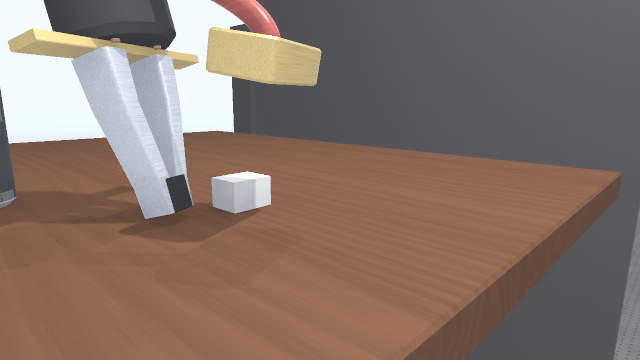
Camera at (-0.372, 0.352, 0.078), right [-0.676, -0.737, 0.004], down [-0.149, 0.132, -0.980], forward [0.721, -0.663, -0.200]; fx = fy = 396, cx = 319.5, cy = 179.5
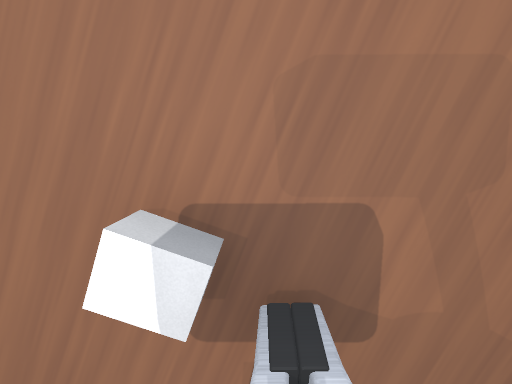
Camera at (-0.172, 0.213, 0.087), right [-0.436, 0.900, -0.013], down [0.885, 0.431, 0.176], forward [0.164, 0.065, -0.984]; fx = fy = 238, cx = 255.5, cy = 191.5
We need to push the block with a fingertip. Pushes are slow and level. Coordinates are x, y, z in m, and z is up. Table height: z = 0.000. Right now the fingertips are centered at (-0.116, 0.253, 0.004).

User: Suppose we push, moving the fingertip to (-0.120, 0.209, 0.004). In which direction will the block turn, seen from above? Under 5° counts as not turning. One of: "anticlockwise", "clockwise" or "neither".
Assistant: neither
